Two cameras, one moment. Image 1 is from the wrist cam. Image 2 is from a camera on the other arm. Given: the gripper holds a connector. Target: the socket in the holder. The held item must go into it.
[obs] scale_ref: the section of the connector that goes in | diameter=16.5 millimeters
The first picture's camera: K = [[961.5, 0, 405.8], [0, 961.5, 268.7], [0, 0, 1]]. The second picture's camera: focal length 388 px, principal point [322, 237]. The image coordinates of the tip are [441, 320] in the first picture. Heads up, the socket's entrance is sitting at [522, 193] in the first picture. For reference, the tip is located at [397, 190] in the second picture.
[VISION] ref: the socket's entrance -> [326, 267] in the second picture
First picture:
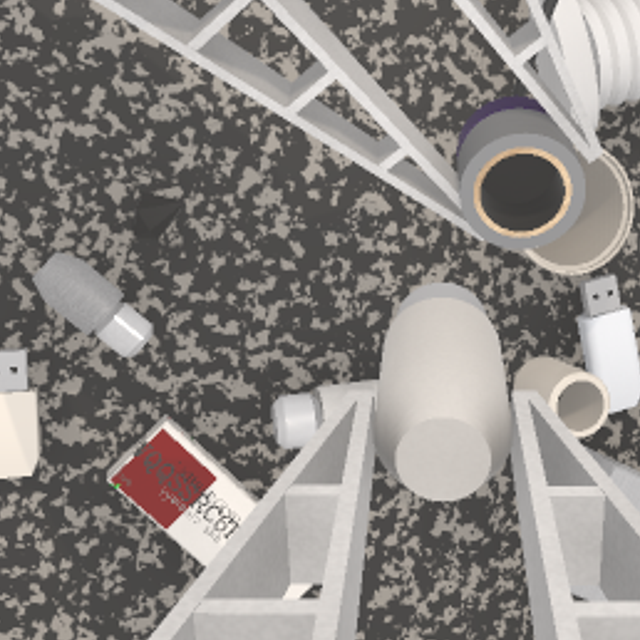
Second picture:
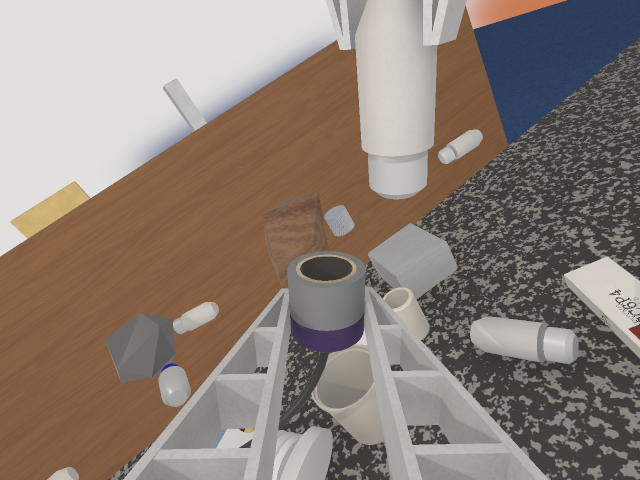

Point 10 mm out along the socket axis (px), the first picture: [526, 214]
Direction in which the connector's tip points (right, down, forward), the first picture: [0.03, -0.33, 0.94]
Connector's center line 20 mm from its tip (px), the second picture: [396, 122]
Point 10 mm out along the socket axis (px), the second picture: [325, 239]
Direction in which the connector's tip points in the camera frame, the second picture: [0.11, 0.86, 0.50]
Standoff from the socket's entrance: 24.6 mm
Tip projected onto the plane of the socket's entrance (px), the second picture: [393, 265]
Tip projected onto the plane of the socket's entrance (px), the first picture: [440, 258]
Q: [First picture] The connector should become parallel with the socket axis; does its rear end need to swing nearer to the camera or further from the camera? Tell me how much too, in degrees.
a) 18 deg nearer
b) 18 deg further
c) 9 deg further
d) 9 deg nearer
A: c
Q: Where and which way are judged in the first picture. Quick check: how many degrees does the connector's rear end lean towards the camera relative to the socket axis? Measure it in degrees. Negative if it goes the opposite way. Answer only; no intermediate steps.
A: 9
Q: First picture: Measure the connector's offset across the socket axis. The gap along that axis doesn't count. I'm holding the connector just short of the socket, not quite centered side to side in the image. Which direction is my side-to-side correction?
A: Rightward.
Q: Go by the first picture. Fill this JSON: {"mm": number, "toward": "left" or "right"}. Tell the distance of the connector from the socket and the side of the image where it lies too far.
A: {"mm": 17.6, "toward": "left"}
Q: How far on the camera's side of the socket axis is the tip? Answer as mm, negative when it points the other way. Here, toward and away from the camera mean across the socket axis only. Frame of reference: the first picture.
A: -12.3
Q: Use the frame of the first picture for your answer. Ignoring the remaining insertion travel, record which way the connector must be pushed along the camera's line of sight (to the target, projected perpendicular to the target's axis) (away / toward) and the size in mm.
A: Toward, 12.3 mm
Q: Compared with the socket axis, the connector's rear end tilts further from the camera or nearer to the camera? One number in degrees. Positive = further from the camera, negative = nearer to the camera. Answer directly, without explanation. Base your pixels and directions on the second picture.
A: -7
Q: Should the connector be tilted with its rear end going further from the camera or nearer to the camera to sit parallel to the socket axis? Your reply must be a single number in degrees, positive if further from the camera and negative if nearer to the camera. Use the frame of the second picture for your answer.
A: 7
